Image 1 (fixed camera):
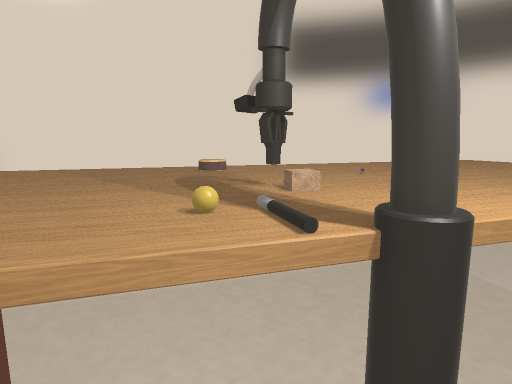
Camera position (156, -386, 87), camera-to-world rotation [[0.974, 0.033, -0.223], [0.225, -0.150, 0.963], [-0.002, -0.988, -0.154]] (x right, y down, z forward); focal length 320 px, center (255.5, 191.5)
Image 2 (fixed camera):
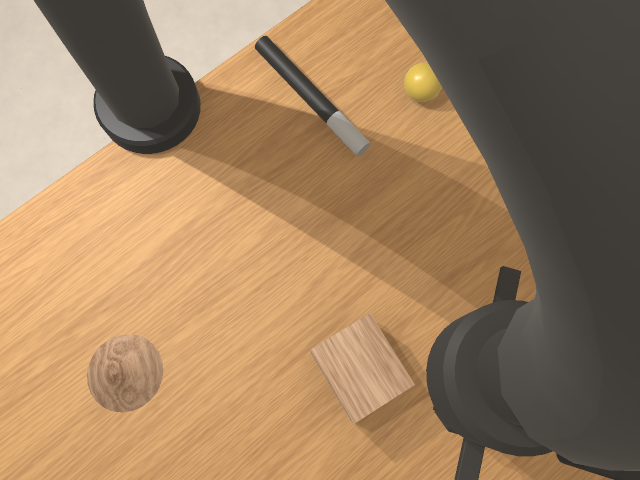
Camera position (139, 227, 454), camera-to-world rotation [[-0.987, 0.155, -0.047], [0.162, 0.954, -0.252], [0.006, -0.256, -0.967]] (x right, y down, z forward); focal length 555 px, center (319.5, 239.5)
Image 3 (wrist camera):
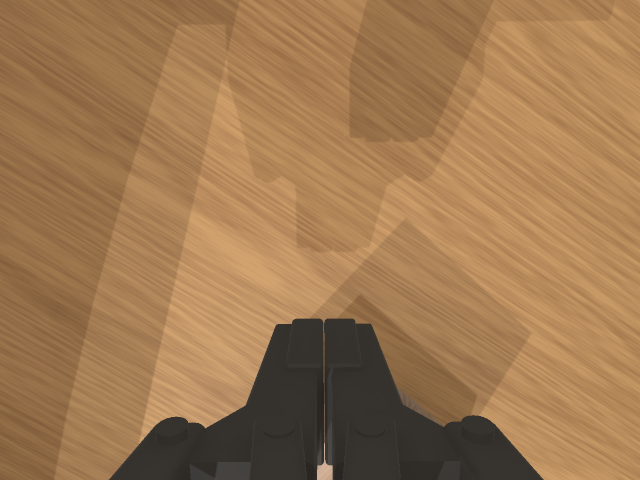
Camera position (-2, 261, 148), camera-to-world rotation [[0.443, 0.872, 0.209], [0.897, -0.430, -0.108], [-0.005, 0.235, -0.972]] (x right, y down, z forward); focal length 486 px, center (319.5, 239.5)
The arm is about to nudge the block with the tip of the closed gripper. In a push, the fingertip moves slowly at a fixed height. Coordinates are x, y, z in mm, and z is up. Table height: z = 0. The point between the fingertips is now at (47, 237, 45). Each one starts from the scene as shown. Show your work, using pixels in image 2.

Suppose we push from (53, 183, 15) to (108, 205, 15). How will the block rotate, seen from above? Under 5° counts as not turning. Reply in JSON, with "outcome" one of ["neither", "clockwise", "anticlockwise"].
Center of mass: (360, 367)
Path: (414, 312) to (351, 351)
Looking along the push, its line passes 14 mm right of the center of mass.
Pushing on the right turns it counterclockwise.
Answer: {"outcome": "anticlockwise"}

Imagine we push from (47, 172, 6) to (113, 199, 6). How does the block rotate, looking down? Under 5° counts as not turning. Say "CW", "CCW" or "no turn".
Center of mass: (360, 367)
Path: (417, 299) to (343, 345)
Looking along the push, its line passes 22 mm right of the center of mass.
Pushing on the right turns it counterclockwise.
Answer: CCW

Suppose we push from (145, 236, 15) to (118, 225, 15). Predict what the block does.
Center of mass: (360, 367)
Path: (310, 400) to (342, 380)
Looking along the push, its line passes 1 mm right of the center of mass.
That leaves almost no lever to turn it.
Answer: It slides along with almost no turn.
